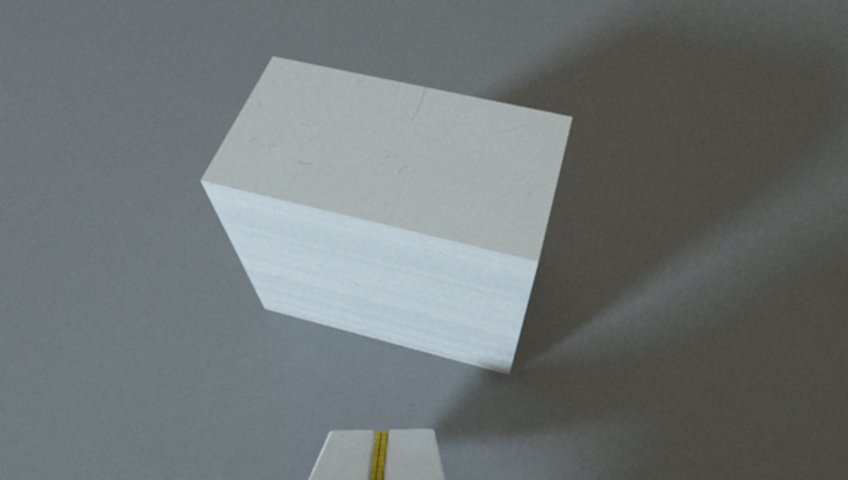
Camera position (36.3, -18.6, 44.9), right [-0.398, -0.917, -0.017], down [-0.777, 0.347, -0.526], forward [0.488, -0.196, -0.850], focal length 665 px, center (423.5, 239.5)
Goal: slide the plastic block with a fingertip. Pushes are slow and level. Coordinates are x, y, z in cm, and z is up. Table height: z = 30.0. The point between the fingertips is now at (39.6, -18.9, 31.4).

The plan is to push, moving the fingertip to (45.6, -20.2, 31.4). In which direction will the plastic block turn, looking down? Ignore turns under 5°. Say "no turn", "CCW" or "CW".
CW

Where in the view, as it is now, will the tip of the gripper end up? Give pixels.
(341, 210)

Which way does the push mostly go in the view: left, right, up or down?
up

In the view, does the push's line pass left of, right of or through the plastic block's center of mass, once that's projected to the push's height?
Left of it
